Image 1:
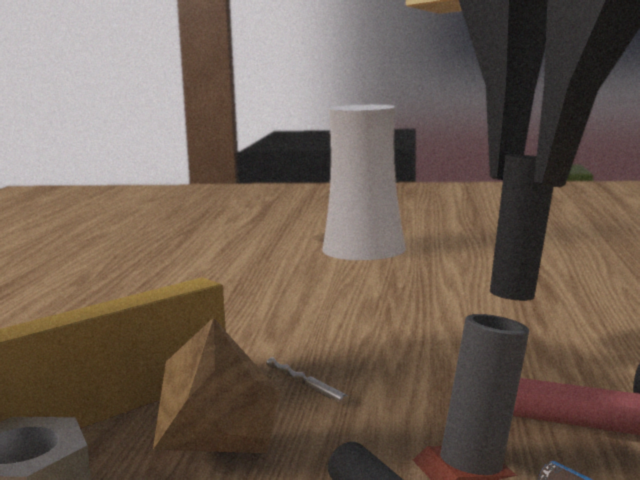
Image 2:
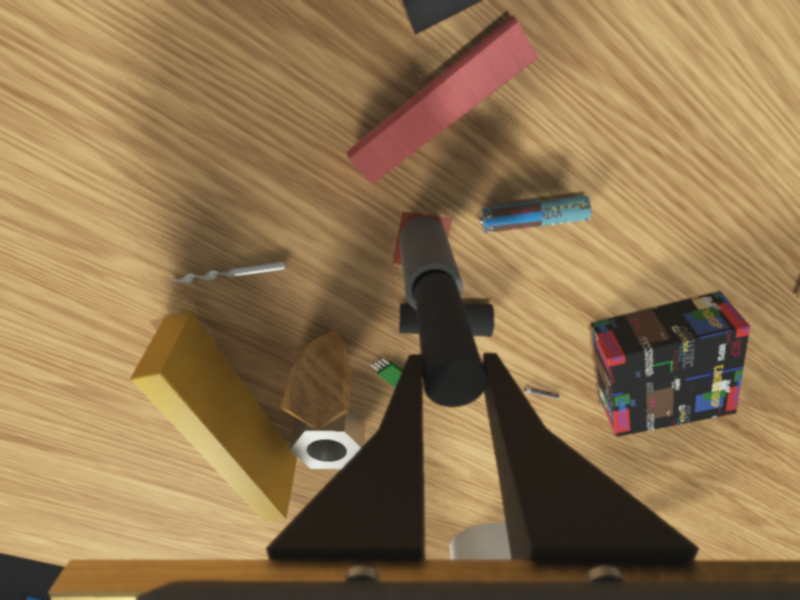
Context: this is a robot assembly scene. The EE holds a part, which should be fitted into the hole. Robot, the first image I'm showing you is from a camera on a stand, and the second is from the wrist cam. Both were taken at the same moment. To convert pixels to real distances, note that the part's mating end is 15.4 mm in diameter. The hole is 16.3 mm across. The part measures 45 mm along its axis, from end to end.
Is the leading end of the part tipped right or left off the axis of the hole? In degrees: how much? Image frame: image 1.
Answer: right, 2°
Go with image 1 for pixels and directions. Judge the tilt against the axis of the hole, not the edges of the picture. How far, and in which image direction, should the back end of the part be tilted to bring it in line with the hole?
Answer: 2° to the right
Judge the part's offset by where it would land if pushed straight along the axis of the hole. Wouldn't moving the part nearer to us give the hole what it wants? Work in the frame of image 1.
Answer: Yes
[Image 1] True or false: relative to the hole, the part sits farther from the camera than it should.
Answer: True
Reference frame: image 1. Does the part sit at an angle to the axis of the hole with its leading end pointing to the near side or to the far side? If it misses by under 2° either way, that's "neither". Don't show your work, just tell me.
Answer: far side
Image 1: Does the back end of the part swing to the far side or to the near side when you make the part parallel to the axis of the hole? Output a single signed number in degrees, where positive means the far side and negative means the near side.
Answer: 2
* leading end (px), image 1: (511,294)
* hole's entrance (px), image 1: (497,323)
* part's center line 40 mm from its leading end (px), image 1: (529,173)
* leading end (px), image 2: (436,292)
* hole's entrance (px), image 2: (433,289)
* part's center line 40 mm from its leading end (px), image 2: (452,371)
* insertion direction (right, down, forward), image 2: [-0.04, -0.48, 0.87]
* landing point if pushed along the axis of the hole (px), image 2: (433,279)
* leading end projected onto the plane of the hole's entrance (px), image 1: (506,322)
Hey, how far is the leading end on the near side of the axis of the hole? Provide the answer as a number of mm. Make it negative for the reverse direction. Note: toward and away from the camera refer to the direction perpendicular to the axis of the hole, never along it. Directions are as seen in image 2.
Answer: 4.0
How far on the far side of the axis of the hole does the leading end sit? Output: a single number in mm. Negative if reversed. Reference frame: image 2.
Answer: -4.0
